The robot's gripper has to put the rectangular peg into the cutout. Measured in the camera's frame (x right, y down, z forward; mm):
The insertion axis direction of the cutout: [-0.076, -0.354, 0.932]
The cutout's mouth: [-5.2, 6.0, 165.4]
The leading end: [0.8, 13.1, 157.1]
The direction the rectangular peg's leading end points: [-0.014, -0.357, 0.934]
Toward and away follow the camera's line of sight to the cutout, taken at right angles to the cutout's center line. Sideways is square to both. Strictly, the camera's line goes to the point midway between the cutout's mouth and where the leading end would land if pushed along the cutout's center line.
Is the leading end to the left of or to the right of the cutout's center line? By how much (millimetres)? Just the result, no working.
Right, 4.6 mm
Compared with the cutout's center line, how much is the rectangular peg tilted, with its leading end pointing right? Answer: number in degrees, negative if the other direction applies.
3.5
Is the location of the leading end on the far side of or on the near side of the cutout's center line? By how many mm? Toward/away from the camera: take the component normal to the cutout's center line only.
Far side, 4.4 mm
